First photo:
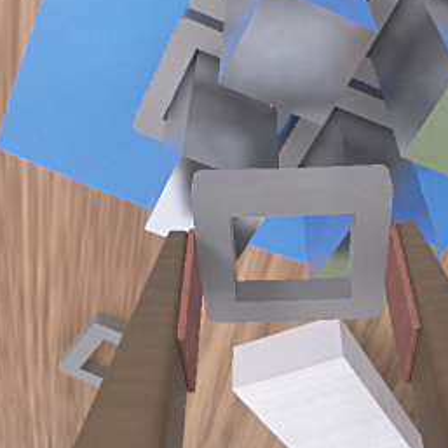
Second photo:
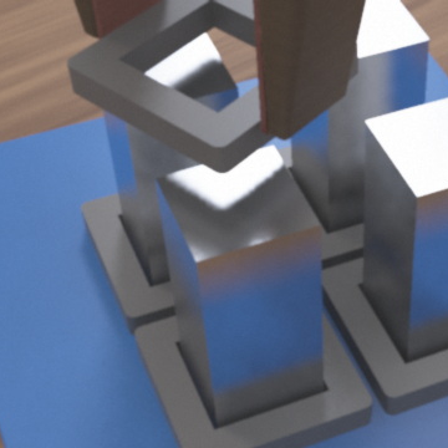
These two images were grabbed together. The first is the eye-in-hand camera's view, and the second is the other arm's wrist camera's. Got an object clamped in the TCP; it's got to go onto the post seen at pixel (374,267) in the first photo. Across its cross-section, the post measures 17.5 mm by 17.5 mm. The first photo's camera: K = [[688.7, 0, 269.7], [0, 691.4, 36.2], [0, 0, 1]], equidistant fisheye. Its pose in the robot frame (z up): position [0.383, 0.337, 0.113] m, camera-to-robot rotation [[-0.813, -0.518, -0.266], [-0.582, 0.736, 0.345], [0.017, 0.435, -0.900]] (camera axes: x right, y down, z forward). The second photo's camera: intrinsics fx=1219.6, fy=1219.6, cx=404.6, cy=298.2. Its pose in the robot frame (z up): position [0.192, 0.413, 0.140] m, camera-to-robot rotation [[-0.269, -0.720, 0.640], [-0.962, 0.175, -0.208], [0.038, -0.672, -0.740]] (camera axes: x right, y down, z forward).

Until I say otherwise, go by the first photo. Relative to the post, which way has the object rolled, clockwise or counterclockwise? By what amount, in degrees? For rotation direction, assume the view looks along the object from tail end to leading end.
counterclockwise, 28°

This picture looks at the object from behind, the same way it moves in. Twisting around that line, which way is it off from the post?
Counterclockwise.

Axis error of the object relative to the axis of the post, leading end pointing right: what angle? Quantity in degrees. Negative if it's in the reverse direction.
1

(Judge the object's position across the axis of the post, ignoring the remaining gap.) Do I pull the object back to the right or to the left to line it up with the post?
right

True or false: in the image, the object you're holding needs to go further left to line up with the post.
False

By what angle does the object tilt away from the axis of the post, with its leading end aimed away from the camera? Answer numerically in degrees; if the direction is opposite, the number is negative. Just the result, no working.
0

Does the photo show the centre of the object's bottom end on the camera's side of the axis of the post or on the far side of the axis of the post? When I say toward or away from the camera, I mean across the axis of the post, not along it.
camera's side

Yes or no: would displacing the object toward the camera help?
No
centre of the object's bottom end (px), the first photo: [292, 239]
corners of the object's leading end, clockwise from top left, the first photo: [192, 169], [389, 162], [377, 296], [209, 301]
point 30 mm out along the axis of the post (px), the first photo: [399, 403]
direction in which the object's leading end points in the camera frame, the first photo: [0.00, -0.44, 0.90]
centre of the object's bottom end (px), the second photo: [217, 81]
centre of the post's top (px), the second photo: [236, 201]
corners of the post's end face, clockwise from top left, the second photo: [155, 178], [273, 146], [320, 224], [196, 261]
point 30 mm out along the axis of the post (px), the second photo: [220, 15]
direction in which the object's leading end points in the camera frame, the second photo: [-0.02, 0.68, 0.74]
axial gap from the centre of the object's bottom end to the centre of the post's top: 5.3 mm
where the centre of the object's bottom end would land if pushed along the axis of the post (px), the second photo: [220, 110]
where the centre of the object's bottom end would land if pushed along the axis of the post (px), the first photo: [290, 218]

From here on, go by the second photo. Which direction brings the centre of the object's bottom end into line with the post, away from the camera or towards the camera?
towards
